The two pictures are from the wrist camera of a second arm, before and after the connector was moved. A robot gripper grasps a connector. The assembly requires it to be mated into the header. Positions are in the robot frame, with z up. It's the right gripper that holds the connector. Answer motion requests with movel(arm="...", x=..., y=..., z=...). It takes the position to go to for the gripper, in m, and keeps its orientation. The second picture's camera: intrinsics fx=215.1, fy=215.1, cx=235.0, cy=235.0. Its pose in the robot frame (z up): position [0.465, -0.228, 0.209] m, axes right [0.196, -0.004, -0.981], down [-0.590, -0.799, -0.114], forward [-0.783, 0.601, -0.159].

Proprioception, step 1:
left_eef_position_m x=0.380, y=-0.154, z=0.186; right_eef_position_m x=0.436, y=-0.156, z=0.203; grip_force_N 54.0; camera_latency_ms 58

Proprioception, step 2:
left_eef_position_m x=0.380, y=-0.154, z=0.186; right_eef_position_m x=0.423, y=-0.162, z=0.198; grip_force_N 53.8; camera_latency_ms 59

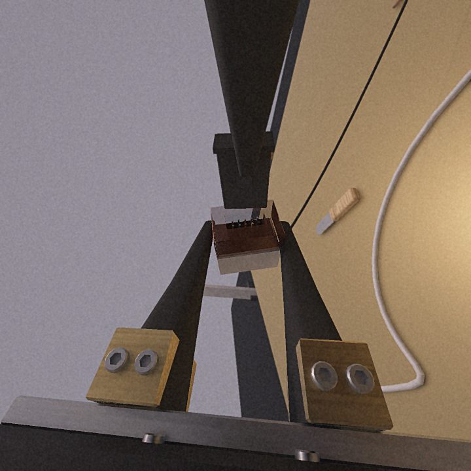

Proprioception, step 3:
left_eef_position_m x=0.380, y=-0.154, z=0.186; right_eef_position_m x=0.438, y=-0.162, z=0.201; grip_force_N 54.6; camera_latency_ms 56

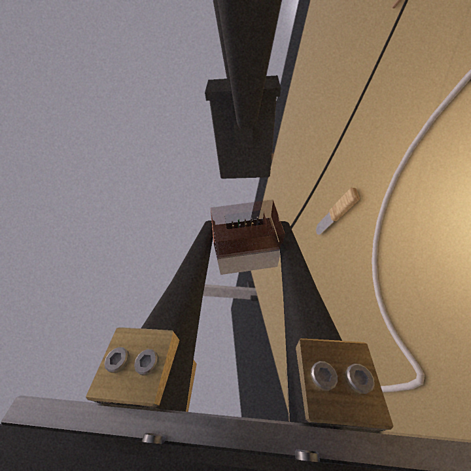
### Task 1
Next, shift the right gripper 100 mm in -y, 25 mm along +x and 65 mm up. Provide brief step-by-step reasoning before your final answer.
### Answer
Now at x=0.438, y=-0.162, z=0.201
Move by x=0.025, y=-0.100, z=0.065
x: 0.438 + 0.025 = 0.463
y: -0.162 - 0.100 = -0.262
z: 0.201 + 0.065 = 0.266
Answer: movel(arm="right", x=0.463, y=-0.262, z=0.266)
